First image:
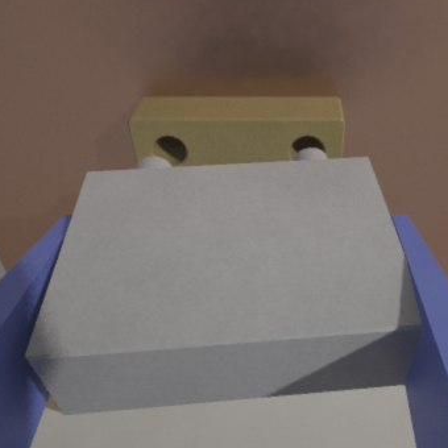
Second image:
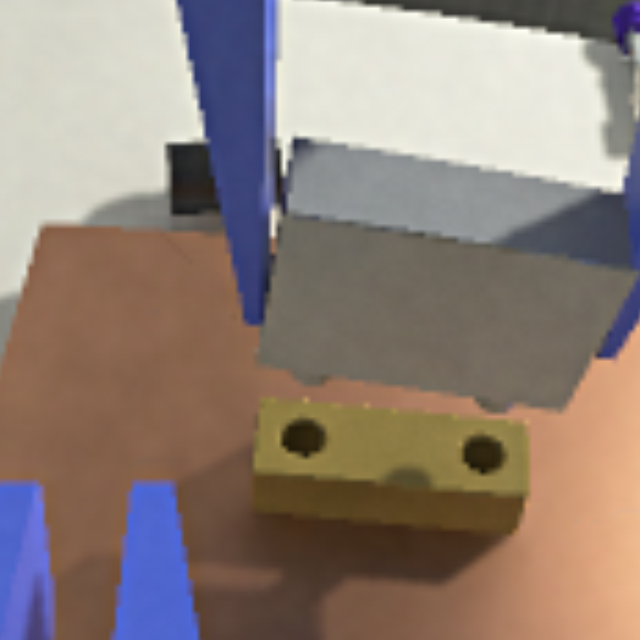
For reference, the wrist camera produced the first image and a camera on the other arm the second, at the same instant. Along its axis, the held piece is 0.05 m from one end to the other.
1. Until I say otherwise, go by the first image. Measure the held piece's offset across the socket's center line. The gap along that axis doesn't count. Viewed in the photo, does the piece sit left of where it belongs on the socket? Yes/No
Yes
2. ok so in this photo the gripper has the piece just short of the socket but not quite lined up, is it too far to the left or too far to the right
too far to the left
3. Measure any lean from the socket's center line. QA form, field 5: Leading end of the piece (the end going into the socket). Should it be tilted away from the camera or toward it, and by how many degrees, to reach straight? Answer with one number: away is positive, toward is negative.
4°
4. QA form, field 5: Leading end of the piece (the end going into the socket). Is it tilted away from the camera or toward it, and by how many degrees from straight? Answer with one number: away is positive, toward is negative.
-4°
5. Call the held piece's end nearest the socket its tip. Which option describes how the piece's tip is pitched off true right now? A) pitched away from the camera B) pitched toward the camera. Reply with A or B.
B
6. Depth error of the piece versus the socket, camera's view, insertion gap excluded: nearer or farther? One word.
nearer
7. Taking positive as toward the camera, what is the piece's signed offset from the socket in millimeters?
+4.1 mm
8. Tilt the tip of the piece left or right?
Right
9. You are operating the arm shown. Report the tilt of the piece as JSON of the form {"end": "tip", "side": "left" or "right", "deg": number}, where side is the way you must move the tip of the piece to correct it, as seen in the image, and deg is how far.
{"end": "tip", "side": "right", "deg": 7}
